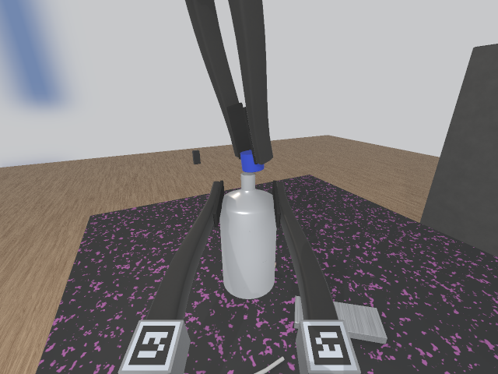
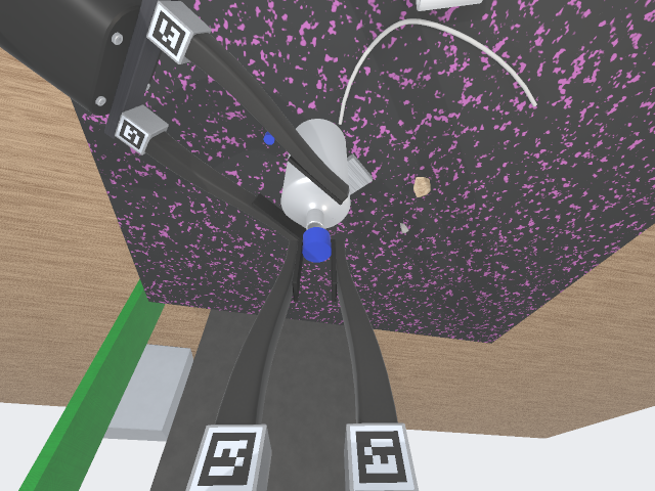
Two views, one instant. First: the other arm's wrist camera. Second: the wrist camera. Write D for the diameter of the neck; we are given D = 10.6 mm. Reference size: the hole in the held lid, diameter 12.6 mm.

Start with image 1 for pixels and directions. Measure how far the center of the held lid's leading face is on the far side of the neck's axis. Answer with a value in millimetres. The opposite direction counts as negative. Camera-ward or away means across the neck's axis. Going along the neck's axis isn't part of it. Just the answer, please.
4.3
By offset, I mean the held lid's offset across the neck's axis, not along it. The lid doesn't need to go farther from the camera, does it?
No, it doesn't.
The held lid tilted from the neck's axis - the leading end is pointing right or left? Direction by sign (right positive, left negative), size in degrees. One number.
6
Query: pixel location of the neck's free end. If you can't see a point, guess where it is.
[247, 173]
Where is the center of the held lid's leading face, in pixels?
[253, 169]
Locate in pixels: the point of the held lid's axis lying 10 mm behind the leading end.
[251, 156]
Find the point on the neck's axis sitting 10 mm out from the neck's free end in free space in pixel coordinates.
[247, 160]
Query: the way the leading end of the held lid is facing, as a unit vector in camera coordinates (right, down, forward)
[0.10, 0.93, 0.34]
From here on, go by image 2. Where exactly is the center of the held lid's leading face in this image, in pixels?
[316, 237]
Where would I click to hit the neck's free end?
[314, 227]
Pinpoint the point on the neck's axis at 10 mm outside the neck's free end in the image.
[314, 239]
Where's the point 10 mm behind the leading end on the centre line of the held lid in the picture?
[317, 248]
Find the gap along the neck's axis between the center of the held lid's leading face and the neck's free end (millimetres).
2.3 mm
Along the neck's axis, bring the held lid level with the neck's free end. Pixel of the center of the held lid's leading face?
[316, 234]
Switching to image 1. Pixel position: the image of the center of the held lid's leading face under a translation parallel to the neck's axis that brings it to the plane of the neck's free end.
[253, 172]
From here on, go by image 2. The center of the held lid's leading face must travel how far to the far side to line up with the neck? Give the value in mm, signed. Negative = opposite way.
-5.7
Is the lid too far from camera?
Yes
